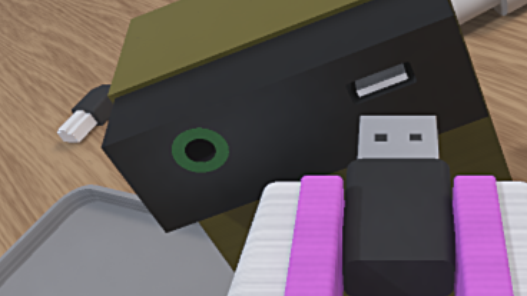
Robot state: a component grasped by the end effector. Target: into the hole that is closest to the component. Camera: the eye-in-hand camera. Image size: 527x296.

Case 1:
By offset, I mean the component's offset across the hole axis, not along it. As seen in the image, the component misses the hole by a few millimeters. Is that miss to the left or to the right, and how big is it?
To the right, 1.1 mm
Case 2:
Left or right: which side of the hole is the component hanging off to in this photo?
right
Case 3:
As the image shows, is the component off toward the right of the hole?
Yes
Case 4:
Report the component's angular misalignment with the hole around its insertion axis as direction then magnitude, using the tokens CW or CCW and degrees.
CW 19
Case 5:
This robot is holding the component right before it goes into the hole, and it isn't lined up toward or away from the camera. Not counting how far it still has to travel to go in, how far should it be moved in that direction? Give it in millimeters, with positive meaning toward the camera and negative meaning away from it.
-3.8 mm
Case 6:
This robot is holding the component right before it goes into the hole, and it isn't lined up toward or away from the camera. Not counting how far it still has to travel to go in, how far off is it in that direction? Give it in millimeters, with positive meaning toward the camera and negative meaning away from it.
+3.8 mm
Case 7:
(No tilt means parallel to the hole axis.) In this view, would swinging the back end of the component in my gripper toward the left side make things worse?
Yes
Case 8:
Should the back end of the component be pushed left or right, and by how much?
Right, 8°
